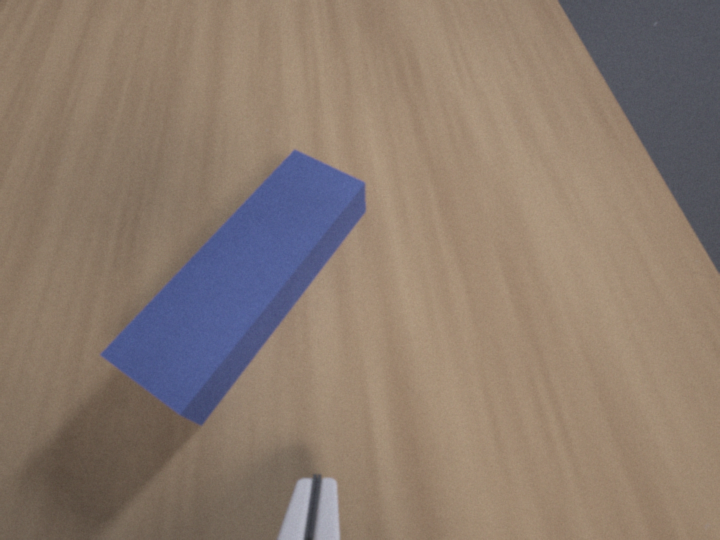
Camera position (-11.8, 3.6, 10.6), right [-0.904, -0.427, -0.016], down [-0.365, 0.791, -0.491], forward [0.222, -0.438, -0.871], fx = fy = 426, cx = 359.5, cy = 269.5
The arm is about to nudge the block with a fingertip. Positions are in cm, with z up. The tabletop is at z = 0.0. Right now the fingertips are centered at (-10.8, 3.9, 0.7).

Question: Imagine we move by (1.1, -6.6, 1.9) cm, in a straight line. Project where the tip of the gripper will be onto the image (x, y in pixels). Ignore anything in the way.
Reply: (399, 190)

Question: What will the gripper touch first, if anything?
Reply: Nothing

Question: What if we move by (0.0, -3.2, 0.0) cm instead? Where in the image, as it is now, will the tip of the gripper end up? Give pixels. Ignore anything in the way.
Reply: (381, 361)
